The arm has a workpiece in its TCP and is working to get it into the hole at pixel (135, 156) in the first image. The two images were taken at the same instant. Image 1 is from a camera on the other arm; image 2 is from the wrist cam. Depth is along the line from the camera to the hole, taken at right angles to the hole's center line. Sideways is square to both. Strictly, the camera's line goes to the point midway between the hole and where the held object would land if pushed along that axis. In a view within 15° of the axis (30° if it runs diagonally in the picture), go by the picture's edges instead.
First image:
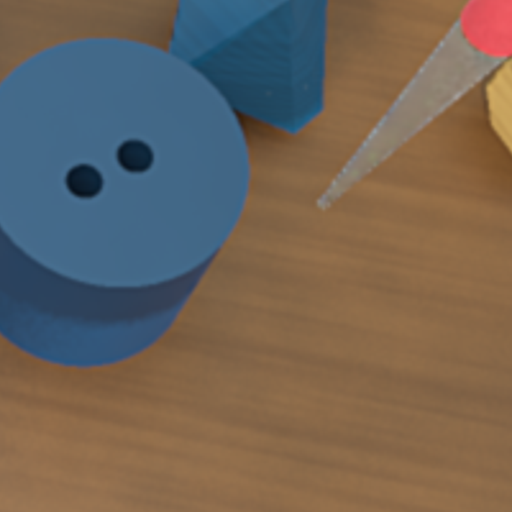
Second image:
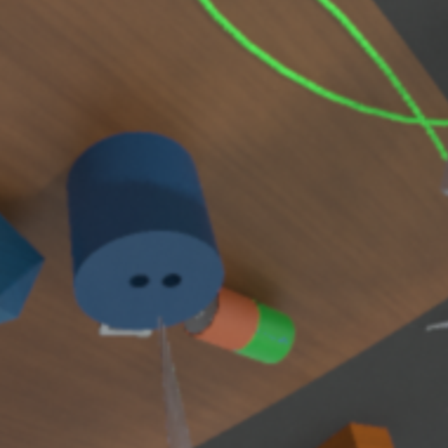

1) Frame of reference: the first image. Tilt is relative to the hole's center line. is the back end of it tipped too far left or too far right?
right
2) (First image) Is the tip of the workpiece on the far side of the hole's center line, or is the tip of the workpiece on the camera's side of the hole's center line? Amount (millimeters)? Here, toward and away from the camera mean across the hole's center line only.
Camera's side, 14.0 mm
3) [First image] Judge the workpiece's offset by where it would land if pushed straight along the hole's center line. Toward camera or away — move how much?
14.0 mm away from the camera.
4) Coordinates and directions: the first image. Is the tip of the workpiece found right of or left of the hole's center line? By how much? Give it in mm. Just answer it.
Right, 30.5 mm
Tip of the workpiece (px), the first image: (322, 204)
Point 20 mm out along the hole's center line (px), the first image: (154, 106)
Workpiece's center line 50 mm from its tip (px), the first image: (484, 36)
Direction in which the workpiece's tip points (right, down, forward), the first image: [-0.11, 0.43, 0.90]
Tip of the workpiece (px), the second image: (160, 318)
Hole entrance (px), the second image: (139, 281)
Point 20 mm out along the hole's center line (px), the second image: (146, 327)
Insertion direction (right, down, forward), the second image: [-0.14, -0.70, 0.70]
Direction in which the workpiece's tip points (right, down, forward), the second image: [-0.12, -0.67, 0.73]
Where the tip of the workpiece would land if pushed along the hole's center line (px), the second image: (140, 209)
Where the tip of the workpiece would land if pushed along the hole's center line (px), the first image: (249, 297)
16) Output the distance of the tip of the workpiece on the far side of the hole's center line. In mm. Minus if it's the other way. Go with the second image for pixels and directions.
-33.3
